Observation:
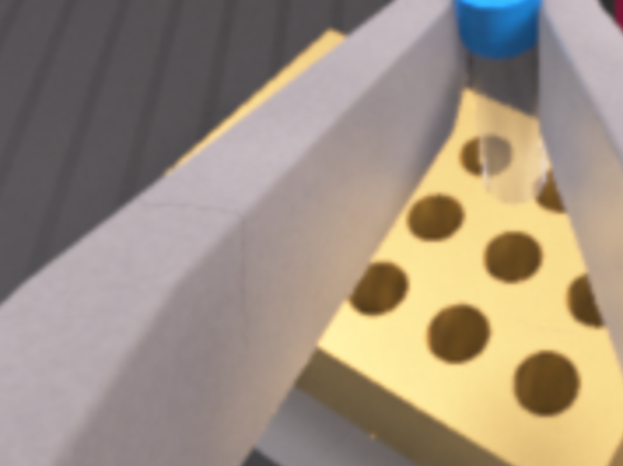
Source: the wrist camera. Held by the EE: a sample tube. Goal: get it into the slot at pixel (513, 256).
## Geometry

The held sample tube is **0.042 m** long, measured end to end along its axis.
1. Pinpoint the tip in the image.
(515, 181)
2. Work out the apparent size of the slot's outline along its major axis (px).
61 px
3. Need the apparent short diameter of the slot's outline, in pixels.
52 px
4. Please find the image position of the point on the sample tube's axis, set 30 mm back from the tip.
(502, 44)
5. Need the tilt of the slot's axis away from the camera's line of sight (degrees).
36°
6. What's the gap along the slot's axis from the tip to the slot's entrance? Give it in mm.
36.8 mm
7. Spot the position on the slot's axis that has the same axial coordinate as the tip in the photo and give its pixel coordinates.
(505, 122)
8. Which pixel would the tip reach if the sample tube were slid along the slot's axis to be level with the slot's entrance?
(522, 316)
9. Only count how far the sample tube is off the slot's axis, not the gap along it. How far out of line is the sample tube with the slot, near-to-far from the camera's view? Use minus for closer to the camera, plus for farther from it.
-12.7 mm
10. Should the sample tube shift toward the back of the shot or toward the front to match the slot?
Toward the back
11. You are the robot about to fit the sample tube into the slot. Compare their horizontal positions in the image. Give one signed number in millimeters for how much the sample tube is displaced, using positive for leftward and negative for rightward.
-1.2 mm
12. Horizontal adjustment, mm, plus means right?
-1.2 mm
